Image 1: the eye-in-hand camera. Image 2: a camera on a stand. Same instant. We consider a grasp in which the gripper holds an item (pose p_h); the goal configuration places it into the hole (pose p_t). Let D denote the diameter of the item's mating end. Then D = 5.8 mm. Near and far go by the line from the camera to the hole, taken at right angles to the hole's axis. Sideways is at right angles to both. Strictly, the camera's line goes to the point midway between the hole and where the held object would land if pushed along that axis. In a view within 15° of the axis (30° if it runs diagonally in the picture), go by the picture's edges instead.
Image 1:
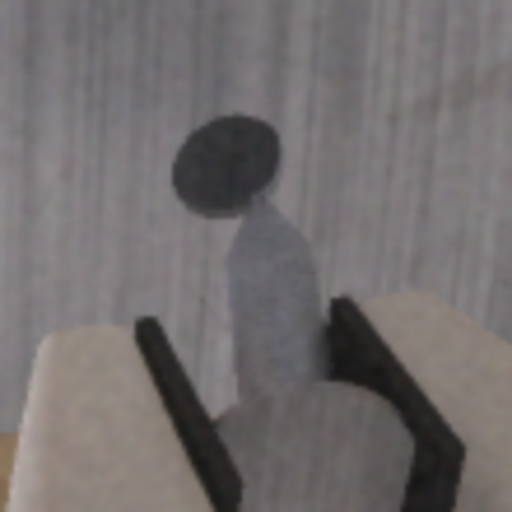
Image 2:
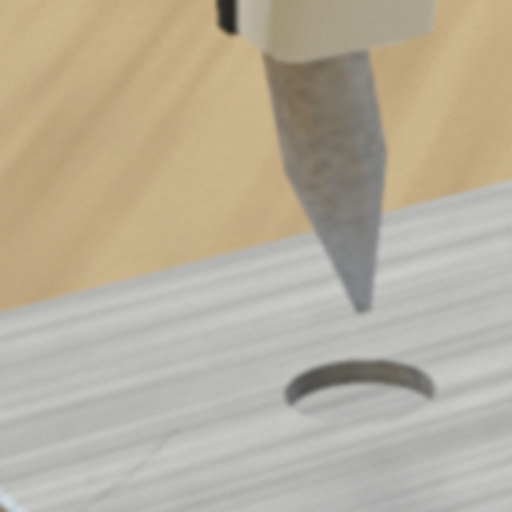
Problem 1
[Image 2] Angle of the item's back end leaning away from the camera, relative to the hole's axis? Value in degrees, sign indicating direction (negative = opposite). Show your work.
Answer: If it were straight, the item would be seen about 66° from end-on
It's seen about 73° from end-on
Its back end leans 73 - 66 = 7° away from the camera, so its tip points toward the camera
Final answer: 7
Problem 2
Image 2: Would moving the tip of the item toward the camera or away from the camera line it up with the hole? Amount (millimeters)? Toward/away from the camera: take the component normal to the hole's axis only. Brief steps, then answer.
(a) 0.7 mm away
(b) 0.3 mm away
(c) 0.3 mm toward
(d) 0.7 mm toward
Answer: Image 2: tip at [363, 311], hole at [360, 391]
Image 1: tip at [258, 197], hole at [229, 168]
Let g be the gap along the axis, d the offset away from image 2's camera, and s the offset to the right in image 2
s ≈ 0.4 mm
In image 2 it looks 4.5 mm out along the axis: 0.9 g + 0.43 d = 4.5
In image 1 it looks 2.9 mm out along the axis: 0.49 g - 0.74 d - 0.47 s = 2.9
Solving: g = 5.3 mm, d = -0.7 mm
Final answer: a
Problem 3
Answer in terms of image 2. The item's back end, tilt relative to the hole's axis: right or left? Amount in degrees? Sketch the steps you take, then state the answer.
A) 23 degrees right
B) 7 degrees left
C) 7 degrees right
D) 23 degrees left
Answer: Tip at [363, 311]
10 mm back along its center line: [332, 141]
If it were straight, that would be at [355, 145]
The difference has a component of 23.1 px left
At about 18.25 px/mm, that's 23.1 / 18.25 = 1.3 mm
Its back end leans asin(1.3 / 10) = 7° that way, so its tip points right
Final answer: B
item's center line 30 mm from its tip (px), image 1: [297, 457]
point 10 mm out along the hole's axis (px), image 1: [262, 228]
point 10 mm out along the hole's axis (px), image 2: [351, 229]
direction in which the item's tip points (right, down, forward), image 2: [0.12, 0.92, 0.38]
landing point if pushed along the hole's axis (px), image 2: [368, 396]
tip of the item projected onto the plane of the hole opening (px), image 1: [240, 166]
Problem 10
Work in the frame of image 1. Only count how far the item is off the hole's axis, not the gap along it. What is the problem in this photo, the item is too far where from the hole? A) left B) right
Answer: B
